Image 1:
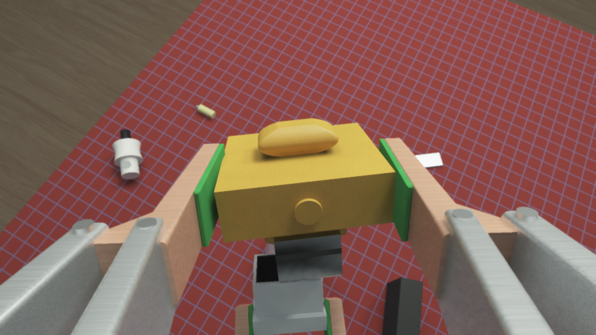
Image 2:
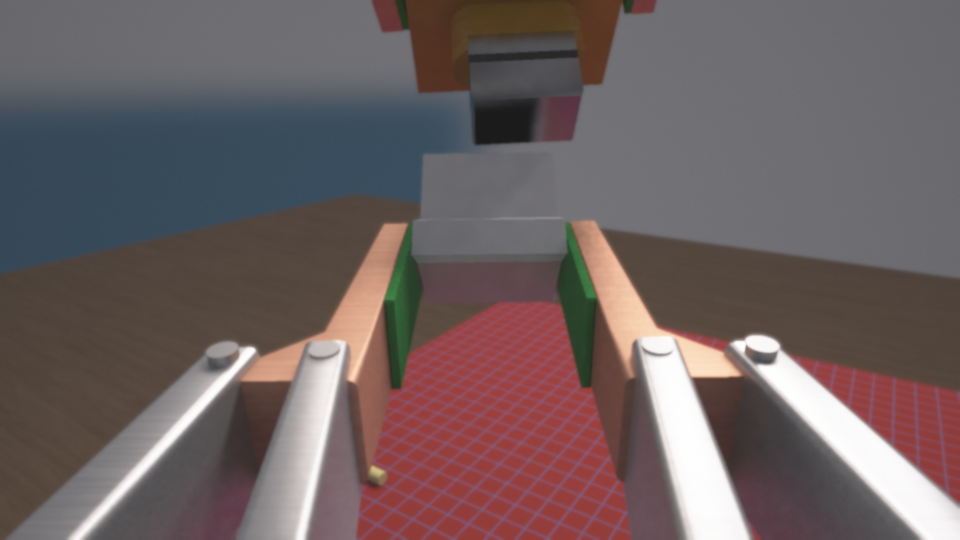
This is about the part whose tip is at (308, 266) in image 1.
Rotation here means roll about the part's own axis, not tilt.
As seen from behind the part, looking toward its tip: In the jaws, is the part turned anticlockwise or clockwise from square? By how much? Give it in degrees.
anticlockwise, 4.7°

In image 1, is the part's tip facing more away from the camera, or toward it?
away

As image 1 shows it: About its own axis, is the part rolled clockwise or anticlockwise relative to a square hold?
anticlockwise

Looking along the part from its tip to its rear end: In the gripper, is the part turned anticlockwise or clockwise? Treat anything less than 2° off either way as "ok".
clockwise
